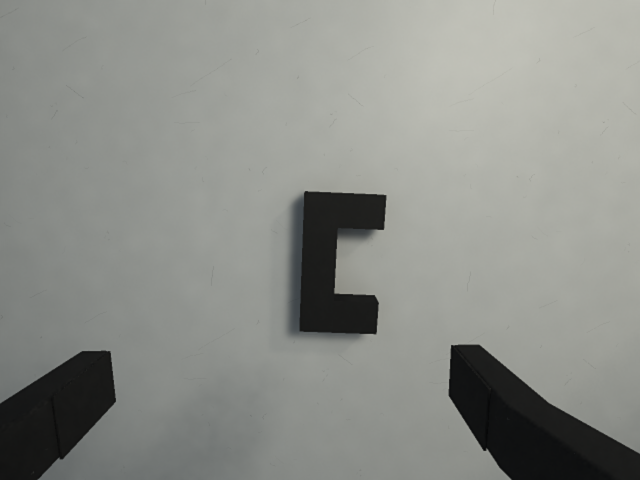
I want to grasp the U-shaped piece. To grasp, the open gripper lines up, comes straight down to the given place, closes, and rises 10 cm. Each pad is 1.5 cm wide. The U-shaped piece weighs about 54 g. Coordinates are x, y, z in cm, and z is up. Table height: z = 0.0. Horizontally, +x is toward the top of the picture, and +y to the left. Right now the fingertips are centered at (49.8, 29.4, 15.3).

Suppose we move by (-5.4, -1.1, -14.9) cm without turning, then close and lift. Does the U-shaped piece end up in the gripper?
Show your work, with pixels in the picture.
Open fingertips: (253, 334) and (382, 332)
Their height above the table: 0.4 cm
Way in: clear.
The fingers overlap it by 1.2 cm from their tips.
They meet a corner or a slope.
That's too steep for friction to hold.
Answer: No

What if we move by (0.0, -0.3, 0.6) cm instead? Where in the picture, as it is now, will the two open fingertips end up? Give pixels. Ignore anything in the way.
(111, 387) and (468, 380)
